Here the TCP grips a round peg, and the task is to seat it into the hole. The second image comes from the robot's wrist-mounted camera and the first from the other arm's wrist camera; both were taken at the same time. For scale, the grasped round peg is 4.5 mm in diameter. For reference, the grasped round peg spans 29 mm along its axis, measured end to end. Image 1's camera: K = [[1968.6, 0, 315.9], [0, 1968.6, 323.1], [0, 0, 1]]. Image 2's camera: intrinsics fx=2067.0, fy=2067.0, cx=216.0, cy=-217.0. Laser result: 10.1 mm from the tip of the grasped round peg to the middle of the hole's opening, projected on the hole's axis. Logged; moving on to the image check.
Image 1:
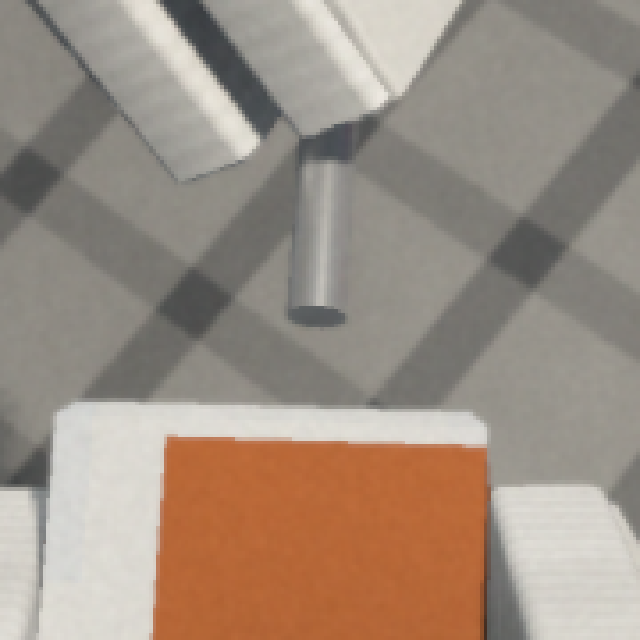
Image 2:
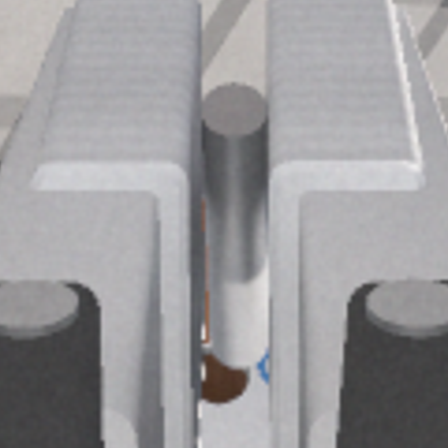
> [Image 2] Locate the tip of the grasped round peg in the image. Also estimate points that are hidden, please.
(239, 341)
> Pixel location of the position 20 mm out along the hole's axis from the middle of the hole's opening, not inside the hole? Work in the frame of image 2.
(236, 259)
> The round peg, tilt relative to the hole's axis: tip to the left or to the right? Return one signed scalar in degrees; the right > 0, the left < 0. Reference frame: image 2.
+6.1
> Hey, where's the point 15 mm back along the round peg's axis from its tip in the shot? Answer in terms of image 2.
(236, 231)
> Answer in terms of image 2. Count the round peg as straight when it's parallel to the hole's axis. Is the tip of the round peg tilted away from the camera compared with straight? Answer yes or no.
no
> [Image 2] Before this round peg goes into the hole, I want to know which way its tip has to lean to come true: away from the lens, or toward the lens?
Away from the lens
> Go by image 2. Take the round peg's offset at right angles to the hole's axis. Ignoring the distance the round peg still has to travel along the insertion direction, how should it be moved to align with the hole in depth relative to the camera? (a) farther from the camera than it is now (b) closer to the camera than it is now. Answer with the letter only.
a
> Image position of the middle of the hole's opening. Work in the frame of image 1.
(318, 456)
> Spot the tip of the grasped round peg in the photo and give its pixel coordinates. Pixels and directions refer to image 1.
(316, 316)
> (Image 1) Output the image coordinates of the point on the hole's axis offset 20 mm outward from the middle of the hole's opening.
(330, 196)
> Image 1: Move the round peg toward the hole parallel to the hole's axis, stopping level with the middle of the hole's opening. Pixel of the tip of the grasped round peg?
(309, 451)
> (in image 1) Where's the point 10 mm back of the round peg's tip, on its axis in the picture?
(323, 194)
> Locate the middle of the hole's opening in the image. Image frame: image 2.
(217, 372)
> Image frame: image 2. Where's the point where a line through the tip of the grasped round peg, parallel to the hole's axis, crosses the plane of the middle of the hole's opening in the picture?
(229, 395)
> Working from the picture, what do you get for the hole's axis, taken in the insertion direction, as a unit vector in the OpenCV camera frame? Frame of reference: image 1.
[-0.05, 0.97, -0.23]
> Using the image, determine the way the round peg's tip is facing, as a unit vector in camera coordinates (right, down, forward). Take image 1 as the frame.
[-0.06, 0.93, -0.36]
